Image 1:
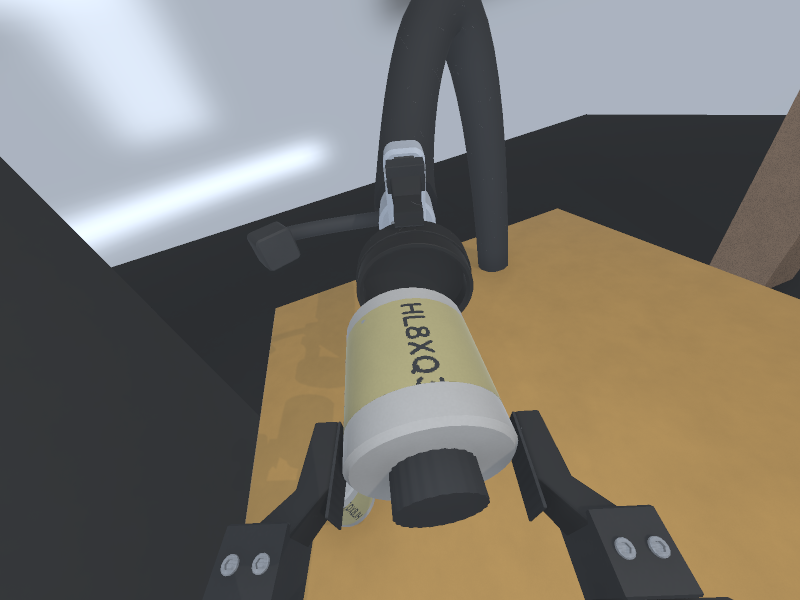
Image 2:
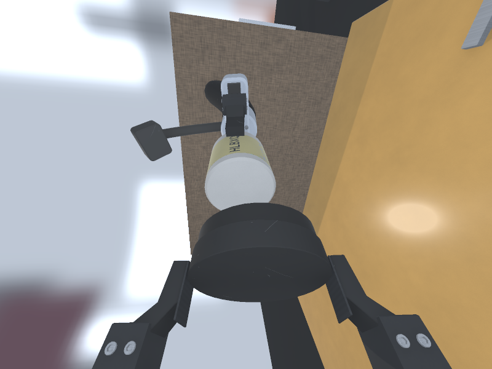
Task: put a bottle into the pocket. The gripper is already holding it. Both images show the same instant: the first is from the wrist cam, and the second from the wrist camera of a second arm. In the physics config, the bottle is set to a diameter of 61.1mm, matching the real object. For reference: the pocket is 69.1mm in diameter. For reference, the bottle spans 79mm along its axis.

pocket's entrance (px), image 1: (414, 294)
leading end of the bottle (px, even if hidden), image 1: (405, 332)
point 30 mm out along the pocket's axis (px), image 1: (418, 327)
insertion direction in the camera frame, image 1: [-0.02, -0.67, 0.74]
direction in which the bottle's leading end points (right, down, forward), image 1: [-0.13, -0.61, 0.78]
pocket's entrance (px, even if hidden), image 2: (256, 240)
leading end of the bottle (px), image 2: (240, 190)
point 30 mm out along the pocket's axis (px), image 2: (254, 207)
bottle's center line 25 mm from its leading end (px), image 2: (239, 175)
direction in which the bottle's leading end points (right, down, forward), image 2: [0.07, 0.57, -0.82]
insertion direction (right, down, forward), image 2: [0.01, 0.66, -0.75]
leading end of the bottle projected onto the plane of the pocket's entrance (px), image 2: (240, 234)
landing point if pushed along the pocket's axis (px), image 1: (402, 282)
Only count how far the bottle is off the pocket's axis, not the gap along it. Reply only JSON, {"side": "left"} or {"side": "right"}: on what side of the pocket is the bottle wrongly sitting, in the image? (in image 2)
{"side": "left"}
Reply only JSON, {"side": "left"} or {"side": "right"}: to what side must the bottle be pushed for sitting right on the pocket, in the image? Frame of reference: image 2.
{"side": "right"}
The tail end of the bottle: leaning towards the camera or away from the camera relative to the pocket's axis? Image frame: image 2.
away
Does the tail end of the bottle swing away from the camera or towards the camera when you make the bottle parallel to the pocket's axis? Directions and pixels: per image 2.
towards
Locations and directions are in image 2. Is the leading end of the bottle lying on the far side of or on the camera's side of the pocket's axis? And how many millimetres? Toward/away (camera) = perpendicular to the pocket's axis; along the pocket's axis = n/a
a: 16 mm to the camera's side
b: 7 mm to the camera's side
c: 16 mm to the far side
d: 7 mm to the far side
b
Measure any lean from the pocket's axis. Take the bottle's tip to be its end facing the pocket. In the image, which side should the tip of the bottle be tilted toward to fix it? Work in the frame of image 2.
Left
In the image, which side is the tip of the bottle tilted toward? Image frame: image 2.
Right
